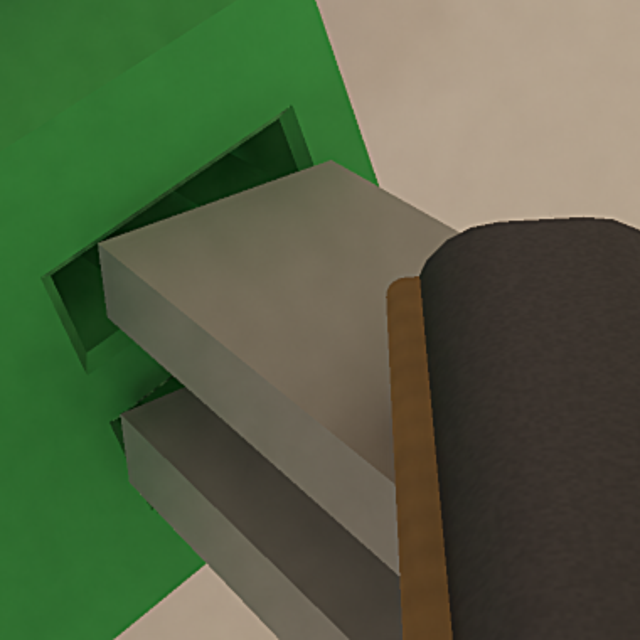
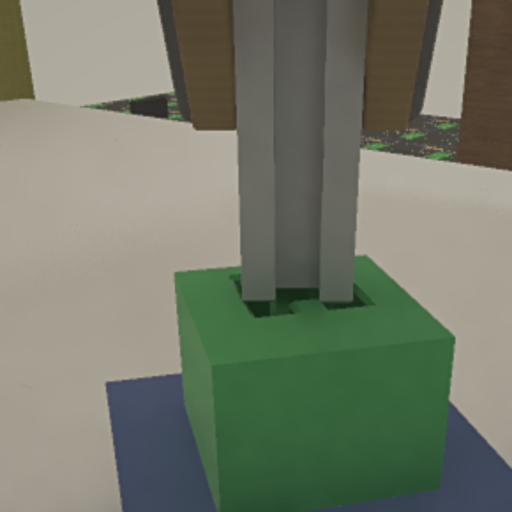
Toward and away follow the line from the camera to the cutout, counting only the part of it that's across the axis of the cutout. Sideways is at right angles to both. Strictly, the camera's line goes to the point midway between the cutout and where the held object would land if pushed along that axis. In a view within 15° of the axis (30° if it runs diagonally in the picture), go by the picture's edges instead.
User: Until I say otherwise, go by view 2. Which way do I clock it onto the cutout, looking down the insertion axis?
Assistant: Counterclockwise

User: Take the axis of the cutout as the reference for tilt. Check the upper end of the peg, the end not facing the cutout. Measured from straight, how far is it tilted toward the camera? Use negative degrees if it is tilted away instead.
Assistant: 2.4°

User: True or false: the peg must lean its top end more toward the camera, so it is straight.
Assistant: False
